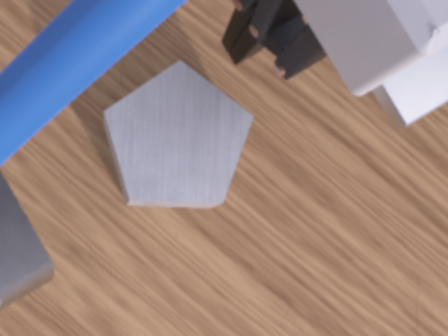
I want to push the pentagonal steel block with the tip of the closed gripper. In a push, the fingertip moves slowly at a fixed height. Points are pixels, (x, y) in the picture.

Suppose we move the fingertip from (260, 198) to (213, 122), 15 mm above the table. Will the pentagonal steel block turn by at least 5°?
Yes.
